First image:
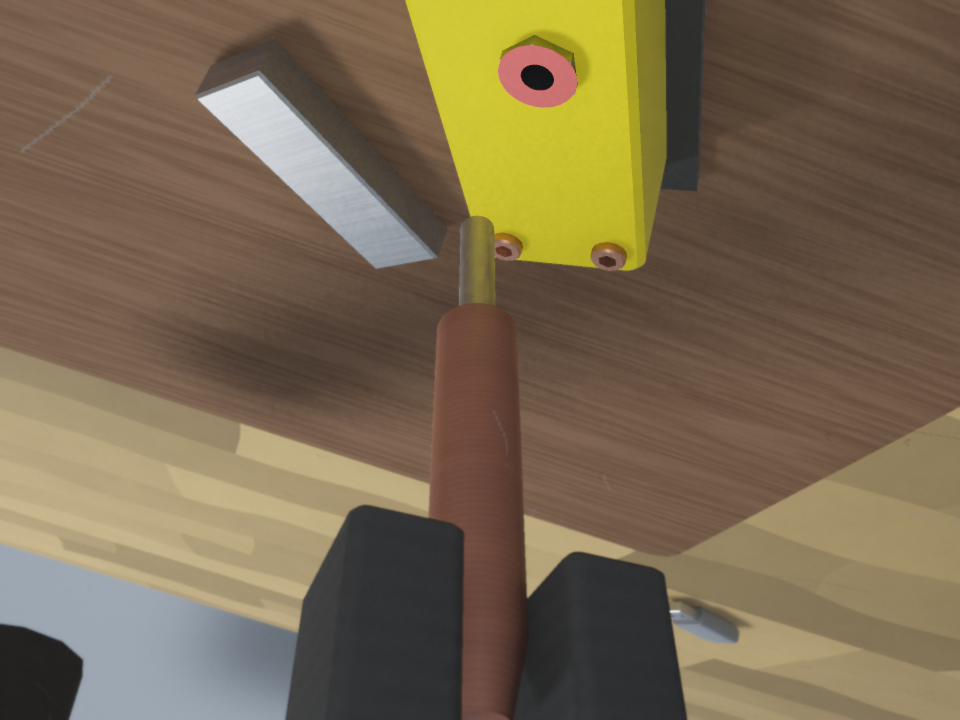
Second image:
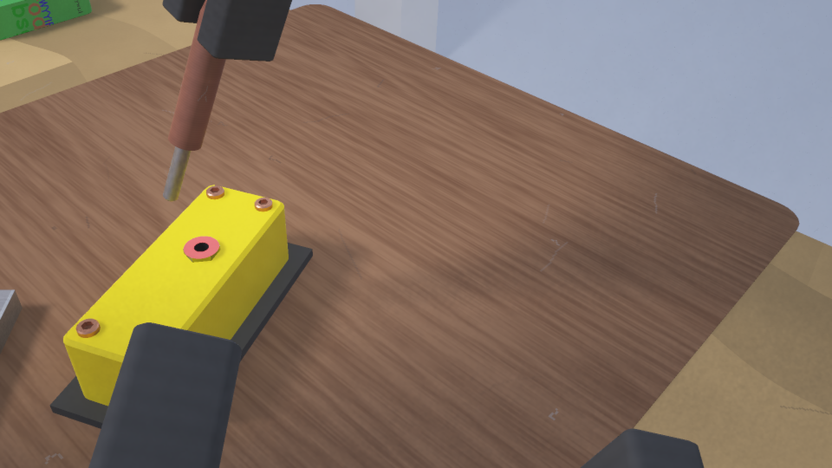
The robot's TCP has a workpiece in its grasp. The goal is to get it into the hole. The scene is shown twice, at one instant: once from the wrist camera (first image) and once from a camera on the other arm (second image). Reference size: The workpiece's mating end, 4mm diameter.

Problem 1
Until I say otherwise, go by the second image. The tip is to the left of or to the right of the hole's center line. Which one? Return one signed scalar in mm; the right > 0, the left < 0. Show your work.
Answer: Tip at (169, 198), hole at (201, 247)
Gap along the axis ≈ 20.0 mm
Pushed straight in, it lands at (181, 254)
Its miss has a component of 20.8 px to the left
Scale that way ≈ 3.63 px/mm
Offset = 20.8 / 3.63 = 5.7 mm
So: -5.7
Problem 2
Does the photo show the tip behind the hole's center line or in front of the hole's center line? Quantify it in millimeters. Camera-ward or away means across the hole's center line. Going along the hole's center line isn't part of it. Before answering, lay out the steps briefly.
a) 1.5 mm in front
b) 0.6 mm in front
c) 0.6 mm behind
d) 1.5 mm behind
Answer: The second image: tip at (169, 198), hole at (201, 247)
The first image: tip at (477, 225), hole at (537, 77)
Let g be the gap along the axis, d the offset away from the second image's camera, and s the offset to the right in the second image
s ≈ -5.7 mm
In the second image it looks 14.4 mm out along the axis: 0.77 g + 0.63 d + 0.01 s = 14.4
In the first image it looks 18.2 mm out along the axis: 0.71 g - 0.37 d - 0.6 s = 18.2
Solving: g = 20.0 mm, d = -1.5 mm
So: a
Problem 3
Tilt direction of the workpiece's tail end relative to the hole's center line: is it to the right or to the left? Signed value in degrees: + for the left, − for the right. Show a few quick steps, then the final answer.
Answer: Tip at (169, 198)
30 mm back along its center line: (195, 100)
If it were straight, that would be at (149, 99)
The difference has a component of 45.7 px to the right
At about 4.25 px/mm, that's 45.7 / 4.25 = 10.8 mm
Its tail end leans asin(10.8 / 30) = 21° that way, so its tip points to the left
So: -21
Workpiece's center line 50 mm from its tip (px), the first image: (475, 609)
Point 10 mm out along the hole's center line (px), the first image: (518, 137)
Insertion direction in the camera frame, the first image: [0.25, -0.86, 0.45]
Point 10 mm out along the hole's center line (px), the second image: (196, 220)
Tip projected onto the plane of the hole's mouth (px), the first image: (515, 104)
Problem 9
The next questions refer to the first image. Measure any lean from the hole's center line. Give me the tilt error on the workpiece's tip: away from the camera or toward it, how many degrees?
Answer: Away from the camera, 18°
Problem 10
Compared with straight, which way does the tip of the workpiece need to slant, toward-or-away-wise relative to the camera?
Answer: Toward the camera
